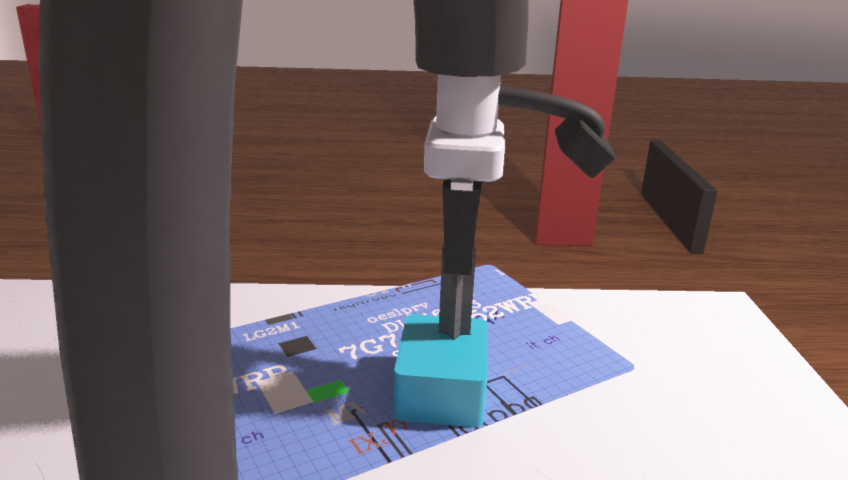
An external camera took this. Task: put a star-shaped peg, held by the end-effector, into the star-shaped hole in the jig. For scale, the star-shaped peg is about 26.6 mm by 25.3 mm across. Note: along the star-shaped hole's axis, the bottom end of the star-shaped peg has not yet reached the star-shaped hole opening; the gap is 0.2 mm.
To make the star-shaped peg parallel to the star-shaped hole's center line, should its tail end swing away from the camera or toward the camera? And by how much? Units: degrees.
0 degrees
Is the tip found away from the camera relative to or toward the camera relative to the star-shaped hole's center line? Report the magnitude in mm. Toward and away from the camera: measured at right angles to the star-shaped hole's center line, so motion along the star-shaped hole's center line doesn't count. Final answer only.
0.0 mm
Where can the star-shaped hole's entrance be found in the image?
(454, 330)
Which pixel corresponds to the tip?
(454, 330)
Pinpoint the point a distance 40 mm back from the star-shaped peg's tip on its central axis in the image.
(457, 288)
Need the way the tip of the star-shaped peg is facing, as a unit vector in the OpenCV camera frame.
[-0.03, 0.91, 0.42]
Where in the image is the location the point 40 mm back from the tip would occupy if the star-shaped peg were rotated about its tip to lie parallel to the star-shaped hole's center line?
(457, 288)
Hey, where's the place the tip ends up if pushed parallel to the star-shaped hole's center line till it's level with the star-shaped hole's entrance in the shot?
(454, 330)
